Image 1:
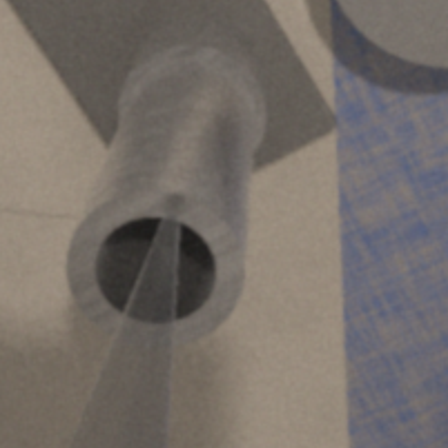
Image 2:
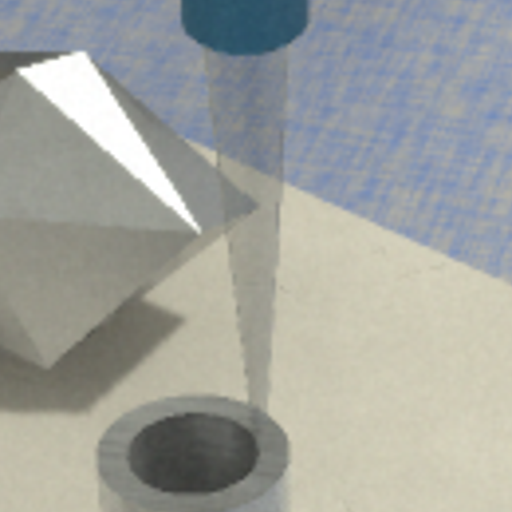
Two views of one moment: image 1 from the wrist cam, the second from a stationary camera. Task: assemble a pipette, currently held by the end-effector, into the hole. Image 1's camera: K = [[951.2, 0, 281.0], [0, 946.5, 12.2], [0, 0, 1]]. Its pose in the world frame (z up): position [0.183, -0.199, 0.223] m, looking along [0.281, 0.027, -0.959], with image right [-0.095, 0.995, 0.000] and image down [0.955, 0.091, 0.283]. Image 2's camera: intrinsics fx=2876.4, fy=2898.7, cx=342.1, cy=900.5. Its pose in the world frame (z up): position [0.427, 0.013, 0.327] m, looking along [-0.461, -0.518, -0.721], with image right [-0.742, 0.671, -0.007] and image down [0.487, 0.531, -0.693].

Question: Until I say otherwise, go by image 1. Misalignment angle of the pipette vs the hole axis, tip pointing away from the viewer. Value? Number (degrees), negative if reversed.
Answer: 0

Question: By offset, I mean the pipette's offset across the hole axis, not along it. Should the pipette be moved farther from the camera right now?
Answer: Yes

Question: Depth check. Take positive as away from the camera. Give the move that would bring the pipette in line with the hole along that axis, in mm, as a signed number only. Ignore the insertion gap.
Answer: +9.3
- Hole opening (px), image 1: (155, 271)
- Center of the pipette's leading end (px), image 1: (172, 215)
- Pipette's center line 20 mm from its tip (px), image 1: (152, 305)
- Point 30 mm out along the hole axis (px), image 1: (118, 430)
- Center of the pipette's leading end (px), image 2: (259, 420)
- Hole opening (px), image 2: (193, 453)
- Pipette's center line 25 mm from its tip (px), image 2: (253, 244)
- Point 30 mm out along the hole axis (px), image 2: (181, 240)
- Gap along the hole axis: 1.3 mm
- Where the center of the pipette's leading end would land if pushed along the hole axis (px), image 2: (259, 428)
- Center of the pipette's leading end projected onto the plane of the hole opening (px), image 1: (173, 210)
